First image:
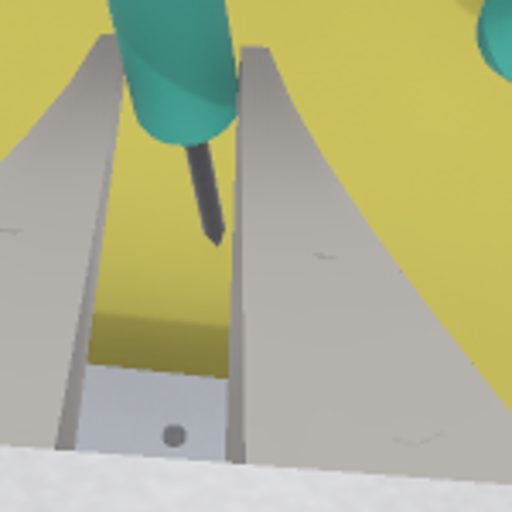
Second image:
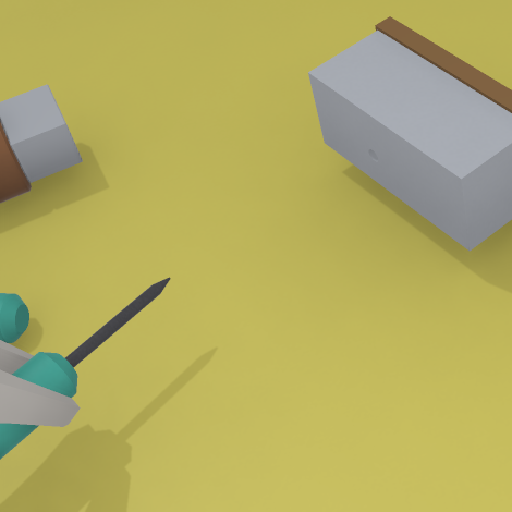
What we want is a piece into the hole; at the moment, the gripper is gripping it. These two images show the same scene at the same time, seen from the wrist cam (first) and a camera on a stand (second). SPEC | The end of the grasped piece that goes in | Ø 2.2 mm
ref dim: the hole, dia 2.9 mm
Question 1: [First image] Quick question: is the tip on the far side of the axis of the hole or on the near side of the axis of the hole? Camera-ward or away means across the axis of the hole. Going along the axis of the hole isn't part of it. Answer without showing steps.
near side
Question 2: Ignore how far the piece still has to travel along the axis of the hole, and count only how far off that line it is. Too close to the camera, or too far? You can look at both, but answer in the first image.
Too close.
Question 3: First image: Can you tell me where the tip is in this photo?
x=217, y=245
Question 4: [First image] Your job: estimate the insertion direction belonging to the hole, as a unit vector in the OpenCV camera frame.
[-0.07, 0.62, 0.78]
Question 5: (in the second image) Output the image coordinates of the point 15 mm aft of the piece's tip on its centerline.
x=105, y=332
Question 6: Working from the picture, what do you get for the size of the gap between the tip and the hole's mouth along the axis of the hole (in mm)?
46.1 mm
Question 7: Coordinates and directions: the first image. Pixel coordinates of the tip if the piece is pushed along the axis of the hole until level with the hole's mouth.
x=192, y=443
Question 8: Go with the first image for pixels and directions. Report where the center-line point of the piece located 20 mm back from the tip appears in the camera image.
x=194, y=134
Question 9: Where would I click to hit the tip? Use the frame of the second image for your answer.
x=170, y=277
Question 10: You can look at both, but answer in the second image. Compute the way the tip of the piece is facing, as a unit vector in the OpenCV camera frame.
[0.62, -0.59, 0.52]
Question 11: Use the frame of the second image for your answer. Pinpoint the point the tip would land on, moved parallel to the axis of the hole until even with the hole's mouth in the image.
x=365, y=147
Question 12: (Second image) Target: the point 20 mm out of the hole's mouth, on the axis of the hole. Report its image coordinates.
x=292, y=209
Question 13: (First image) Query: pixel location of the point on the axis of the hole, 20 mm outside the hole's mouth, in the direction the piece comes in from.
x=182, y=358
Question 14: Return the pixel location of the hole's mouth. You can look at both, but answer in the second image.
x=373, y=155
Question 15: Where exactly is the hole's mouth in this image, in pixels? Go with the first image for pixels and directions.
x=174, y=435
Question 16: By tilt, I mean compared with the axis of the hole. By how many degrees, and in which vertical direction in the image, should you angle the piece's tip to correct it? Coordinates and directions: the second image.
6° down
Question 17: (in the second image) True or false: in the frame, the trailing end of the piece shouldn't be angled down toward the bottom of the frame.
True
